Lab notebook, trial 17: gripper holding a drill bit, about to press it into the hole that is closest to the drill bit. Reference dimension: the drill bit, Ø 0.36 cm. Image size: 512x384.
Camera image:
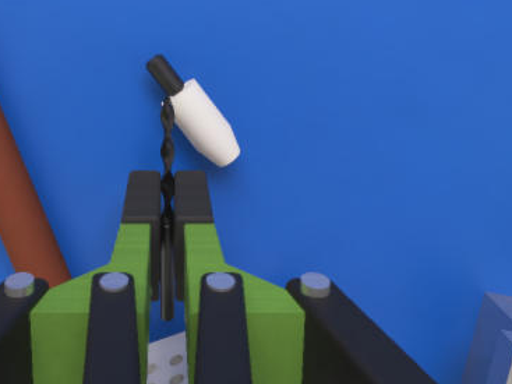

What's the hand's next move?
Tilt the drill bit's tail end 20 deg to the left and 8 deg away from the viewer, pivoting on its leading end. Shift the drill bit 2.0 mm to the left. Then slide it straight in.

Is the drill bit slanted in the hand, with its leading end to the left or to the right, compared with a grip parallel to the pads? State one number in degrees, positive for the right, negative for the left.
0

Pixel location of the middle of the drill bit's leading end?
(167, 317)

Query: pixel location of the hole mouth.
(176, 360)

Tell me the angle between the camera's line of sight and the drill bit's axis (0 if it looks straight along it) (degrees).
54

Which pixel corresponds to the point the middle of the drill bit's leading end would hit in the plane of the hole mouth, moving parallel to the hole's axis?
(183, 355)

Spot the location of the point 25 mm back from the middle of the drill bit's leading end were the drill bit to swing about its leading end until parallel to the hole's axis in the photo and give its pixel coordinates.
(131, 230)

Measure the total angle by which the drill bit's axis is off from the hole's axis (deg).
21
